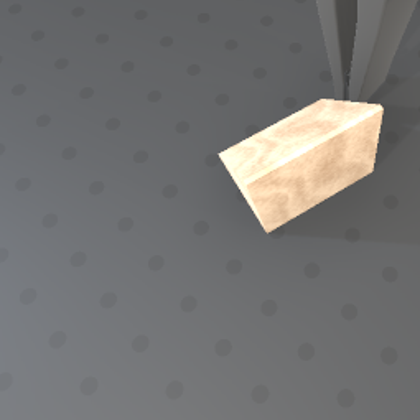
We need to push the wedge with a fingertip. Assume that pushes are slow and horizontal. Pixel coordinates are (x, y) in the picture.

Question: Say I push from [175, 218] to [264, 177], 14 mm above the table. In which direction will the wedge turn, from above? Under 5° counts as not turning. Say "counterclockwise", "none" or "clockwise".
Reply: none

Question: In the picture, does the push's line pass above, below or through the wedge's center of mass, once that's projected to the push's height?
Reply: Through it

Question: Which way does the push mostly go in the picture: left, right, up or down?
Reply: right
